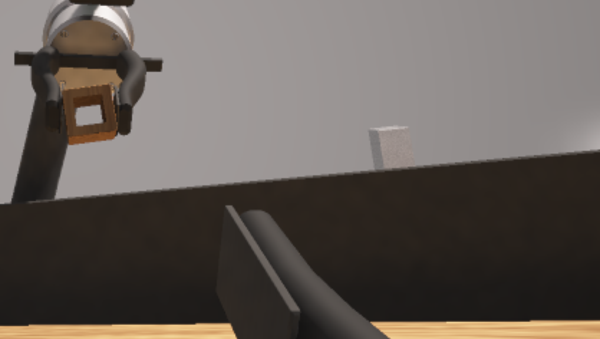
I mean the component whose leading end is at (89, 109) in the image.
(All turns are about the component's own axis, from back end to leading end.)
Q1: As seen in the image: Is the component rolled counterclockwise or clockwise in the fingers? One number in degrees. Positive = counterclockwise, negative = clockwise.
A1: 11
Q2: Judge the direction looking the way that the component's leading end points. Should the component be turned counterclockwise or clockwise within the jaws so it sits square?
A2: Counterclockwise
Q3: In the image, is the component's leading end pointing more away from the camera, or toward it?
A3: Toward
